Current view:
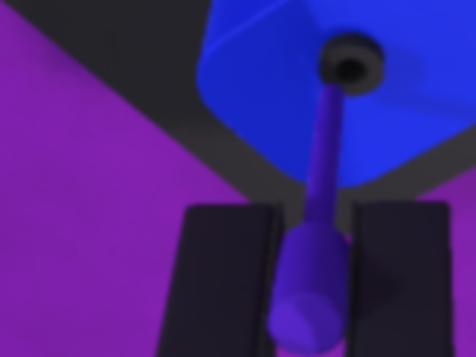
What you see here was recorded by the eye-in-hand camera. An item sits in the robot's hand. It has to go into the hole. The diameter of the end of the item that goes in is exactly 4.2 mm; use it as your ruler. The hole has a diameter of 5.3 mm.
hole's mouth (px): [350, 71]
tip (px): [332, 95]
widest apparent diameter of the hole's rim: 33 px
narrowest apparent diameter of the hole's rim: 25 px
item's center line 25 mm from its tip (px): [323, 173]
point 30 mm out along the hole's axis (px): [341, 208]
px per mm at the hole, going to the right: 6.2
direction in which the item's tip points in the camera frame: [-0.04, -0.41, 0.91]
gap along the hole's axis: 0.7 mm
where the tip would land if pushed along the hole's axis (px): [332, 92]
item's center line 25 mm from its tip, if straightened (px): [322, 208]

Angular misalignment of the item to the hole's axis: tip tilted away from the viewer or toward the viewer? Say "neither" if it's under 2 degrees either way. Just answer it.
away

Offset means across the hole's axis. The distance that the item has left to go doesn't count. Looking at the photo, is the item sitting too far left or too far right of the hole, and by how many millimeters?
Too far left, 2.8 mm

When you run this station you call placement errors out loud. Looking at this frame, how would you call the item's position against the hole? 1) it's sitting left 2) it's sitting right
1

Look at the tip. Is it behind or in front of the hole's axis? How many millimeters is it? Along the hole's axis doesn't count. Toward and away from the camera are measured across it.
4.8 mm behind
